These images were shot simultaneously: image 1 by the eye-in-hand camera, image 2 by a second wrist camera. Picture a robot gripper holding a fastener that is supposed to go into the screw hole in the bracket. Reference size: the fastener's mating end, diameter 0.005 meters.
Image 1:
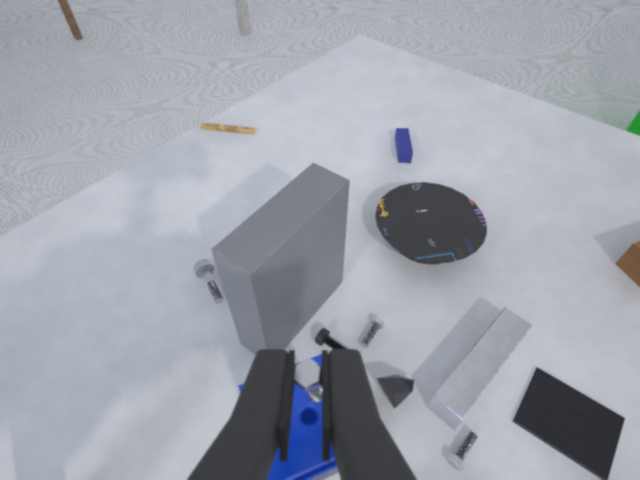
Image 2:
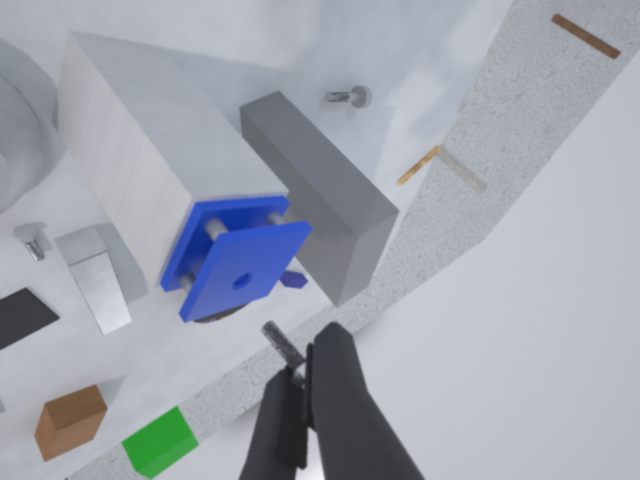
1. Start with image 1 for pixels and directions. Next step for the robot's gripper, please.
Swing the fastener's back end 7 degrees to the right and 5 degrees away from the viewer, pivoting on its tip. Shift the fastener 2.8 mm to the left and 1.2 mm toward the viewer. Then slide it straight in.

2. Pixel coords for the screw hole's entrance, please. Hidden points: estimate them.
(308, 414)

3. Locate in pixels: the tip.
(316, 394)

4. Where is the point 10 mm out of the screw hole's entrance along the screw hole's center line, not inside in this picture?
(308, 404)

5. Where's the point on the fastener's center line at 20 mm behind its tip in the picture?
(307, 374)

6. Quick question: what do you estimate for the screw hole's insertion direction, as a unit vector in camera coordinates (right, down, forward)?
[0.00, 0.65, 0.76]

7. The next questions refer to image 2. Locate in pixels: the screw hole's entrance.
(242, 281)

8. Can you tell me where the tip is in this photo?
(266, 325)

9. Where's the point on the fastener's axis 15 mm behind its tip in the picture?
(297, 362)

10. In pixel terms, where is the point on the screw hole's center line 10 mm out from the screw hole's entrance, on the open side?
(260, 305)

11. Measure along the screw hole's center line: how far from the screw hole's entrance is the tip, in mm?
15.7 mm

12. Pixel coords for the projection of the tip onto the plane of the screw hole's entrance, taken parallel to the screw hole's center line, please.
(239, 287)

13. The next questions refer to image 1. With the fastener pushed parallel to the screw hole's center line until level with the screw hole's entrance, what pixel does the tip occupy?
(316, 411)

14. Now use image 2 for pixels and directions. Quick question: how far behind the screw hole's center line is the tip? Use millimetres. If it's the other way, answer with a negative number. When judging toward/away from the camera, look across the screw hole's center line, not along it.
+2.4
